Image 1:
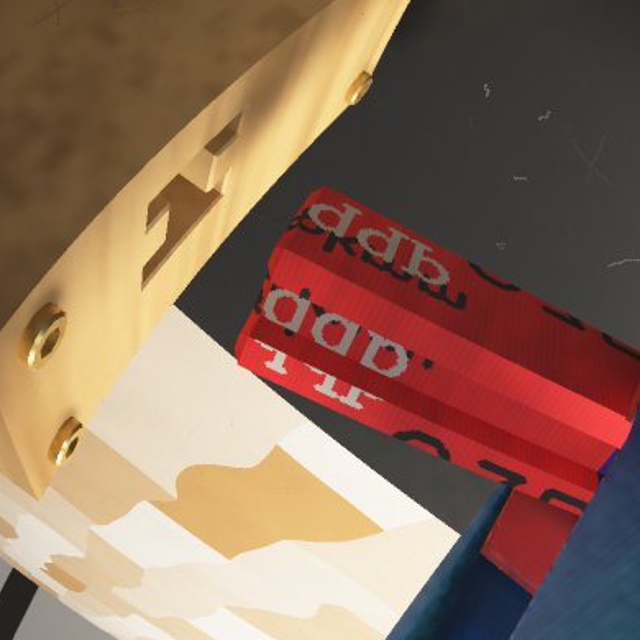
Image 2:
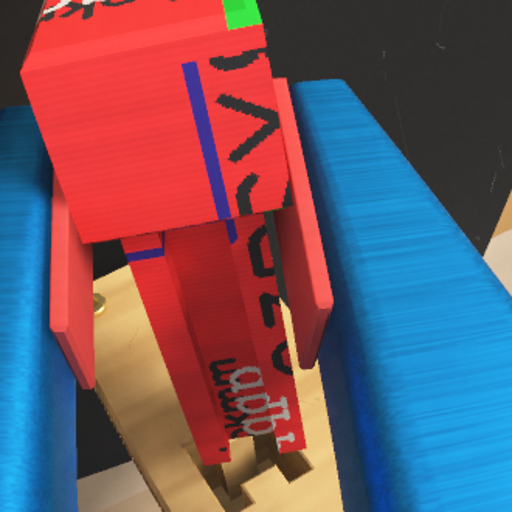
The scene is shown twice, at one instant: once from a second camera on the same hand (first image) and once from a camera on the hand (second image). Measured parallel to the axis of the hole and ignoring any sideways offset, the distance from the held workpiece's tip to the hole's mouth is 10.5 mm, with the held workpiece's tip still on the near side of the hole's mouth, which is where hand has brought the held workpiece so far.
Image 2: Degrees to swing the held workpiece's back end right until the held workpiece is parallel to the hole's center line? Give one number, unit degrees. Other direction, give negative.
+3
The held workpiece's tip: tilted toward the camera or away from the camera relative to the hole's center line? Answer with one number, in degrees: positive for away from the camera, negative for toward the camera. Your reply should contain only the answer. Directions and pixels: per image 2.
-8
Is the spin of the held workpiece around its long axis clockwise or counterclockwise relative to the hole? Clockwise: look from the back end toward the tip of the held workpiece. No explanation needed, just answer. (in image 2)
Clockwise
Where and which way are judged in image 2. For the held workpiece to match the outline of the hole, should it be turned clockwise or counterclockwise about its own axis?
Counterclockwise
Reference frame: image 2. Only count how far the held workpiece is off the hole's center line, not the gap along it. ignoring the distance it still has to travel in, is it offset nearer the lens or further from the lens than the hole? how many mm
further from the lens, 0.7 mm
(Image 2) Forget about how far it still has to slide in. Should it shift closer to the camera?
Yes
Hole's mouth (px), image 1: (191, 198)
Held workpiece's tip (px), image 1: (272, 267)
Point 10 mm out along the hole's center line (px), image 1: (270, 255)
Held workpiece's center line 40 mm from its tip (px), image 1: (614, 434)
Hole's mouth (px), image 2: (246, 456)
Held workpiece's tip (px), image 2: (251, 420)
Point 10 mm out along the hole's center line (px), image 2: (240, 428)
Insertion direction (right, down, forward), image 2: [0.13, 0.79, 0.60]
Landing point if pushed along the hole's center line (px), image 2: (256, 450)
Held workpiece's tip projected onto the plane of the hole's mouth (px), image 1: (189, 209)
